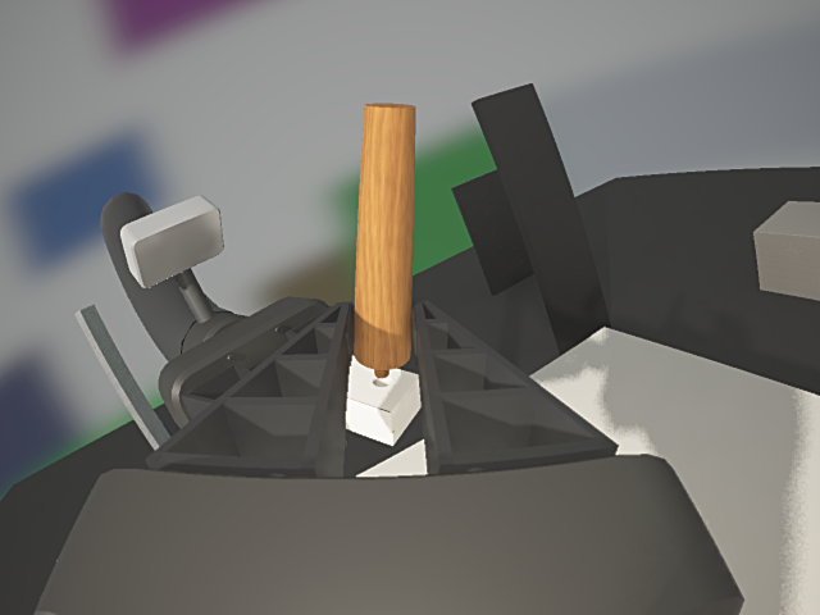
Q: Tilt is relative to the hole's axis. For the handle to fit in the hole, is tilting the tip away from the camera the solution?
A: No
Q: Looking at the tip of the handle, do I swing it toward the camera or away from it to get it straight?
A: Toward
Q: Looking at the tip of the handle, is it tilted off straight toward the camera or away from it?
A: Away
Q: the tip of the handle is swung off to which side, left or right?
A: left
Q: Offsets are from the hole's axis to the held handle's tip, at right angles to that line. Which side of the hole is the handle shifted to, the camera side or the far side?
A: The camera side, 4.8 mm.
